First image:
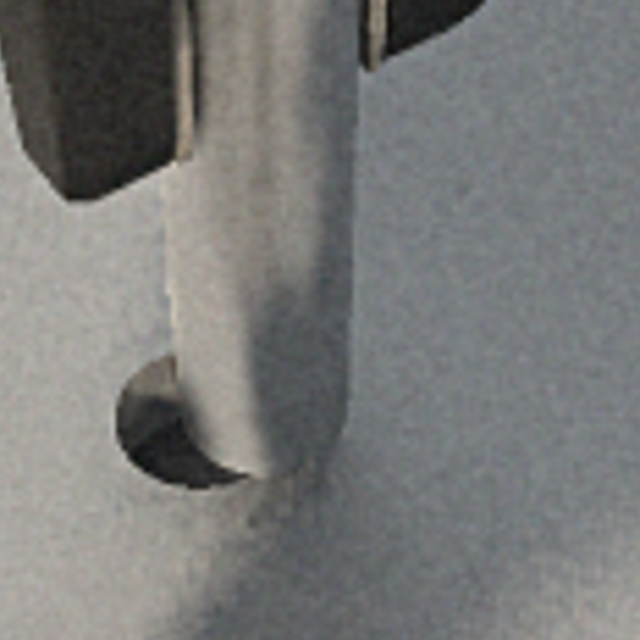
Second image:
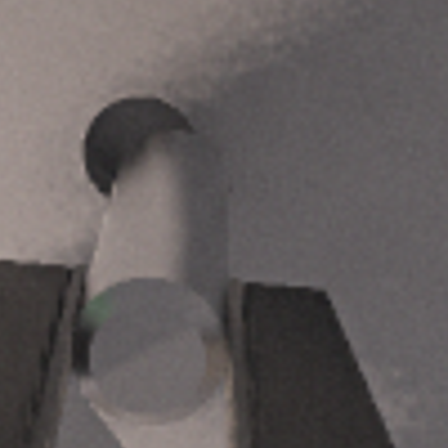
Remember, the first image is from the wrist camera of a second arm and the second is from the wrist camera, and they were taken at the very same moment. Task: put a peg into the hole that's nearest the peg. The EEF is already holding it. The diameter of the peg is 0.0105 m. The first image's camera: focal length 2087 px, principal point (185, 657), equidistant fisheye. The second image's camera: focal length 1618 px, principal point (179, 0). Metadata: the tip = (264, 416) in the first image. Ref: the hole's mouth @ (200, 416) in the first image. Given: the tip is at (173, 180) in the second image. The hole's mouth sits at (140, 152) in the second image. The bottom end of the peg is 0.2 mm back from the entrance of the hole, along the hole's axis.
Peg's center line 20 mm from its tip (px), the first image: (258, 208)
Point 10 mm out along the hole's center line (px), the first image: (196, 318)
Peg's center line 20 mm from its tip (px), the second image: (163, 247)
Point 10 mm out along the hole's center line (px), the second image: (135, 181)
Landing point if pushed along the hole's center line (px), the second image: (173, 180)
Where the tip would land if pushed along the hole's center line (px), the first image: (264, 418)
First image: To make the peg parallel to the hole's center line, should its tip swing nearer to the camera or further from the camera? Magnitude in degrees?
Nearer, 0.6 degrees
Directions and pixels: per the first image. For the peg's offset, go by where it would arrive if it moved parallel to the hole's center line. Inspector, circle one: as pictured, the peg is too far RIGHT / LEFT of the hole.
Right
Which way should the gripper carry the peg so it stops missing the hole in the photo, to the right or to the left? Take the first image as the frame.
It should carry it to the left.
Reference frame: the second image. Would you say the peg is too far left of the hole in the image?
No
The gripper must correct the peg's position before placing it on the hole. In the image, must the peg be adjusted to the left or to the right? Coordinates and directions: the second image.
To the left
